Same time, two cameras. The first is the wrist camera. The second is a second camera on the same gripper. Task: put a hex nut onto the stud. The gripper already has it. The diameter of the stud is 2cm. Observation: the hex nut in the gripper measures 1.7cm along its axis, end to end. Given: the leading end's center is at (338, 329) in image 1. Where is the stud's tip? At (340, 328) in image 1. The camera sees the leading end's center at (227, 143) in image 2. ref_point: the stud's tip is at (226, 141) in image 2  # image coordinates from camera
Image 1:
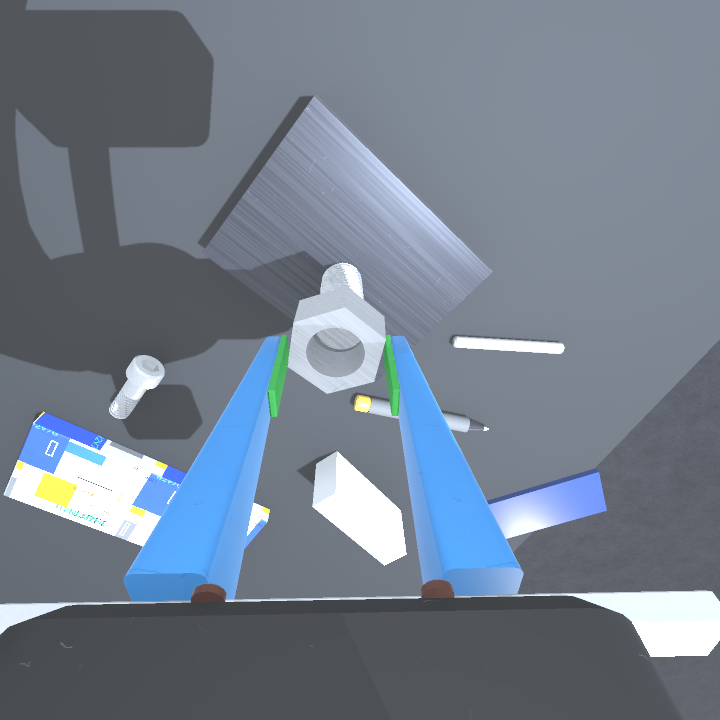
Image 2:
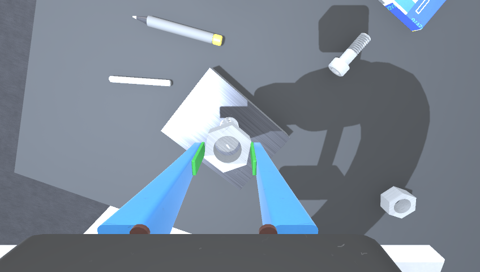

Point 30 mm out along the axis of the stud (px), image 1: (339, 368)
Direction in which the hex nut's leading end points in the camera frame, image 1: [0.02, -0.57, 0.82]
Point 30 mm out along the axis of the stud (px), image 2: (224, 155)
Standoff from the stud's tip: 2.3 mm
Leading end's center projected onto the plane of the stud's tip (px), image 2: (228, 142)
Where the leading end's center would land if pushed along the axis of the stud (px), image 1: (338, 326)
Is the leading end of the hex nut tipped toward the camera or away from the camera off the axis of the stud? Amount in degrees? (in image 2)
Away, 4 deg
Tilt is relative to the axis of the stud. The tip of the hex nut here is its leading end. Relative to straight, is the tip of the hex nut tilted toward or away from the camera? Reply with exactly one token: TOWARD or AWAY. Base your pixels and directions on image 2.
AWAY
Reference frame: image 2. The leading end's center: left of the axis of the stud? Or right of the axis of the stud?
Right
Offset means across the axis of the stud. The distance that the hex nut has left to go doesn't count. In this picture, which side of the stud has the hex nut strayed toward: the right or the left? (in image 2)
It has strayed toward the right.
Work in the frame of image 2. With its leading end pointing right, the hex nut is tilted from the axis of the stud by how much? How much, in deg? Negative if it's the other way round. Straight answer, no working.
-1
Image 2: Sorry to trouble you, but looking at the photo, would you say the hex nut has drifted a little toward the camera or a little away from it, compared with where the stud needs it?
away
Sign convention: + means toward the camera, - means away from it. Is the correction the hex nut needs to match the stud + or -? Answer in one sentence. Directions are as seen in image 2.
The correction is +.
